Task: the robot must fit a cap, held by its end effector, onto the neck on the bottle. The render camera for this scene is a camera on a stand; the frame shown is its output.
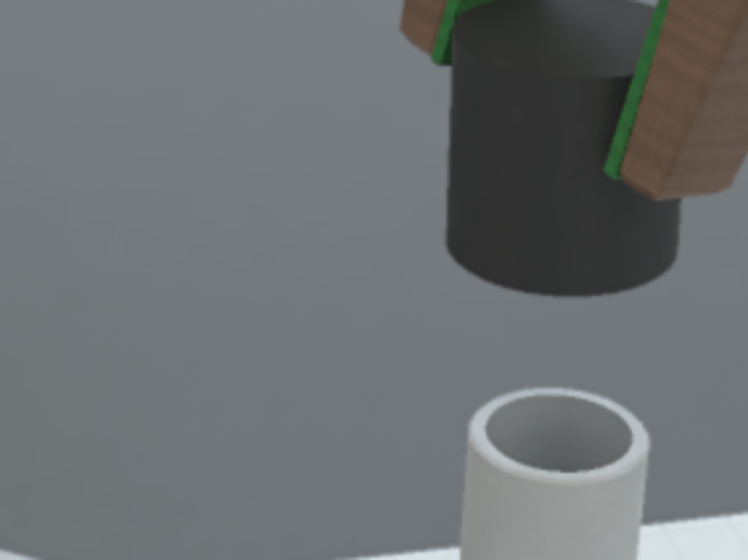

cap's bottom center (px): [561, 246]
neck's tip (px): [559, 432]
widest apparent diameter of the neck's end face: 180 px
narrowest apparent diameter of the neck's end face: 93 px
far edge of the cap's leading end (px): [566, 198]
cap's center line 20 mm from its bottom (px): [571, 47]
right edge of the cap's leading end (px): [677, 253]
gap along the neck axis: 22.1 mm
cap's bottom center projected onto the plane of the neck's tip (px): [544, 450]
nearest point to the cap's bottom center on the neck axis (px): [576, 230]
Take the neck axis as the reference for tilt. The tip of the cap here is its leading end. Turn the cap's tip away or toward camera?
away
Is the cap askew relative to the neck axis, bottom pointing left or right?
right
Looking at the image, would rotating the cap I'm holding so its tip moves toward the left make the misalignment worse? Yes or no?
No
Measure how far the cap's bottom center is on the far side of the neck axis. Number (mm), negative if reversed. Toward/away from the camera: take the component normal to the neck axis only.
-3.5
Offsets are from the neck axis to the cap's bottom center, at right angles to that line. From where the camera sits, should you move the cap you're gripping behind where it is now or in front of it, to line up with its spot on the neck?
Behind
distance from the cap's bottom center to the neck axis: 3.7 mm
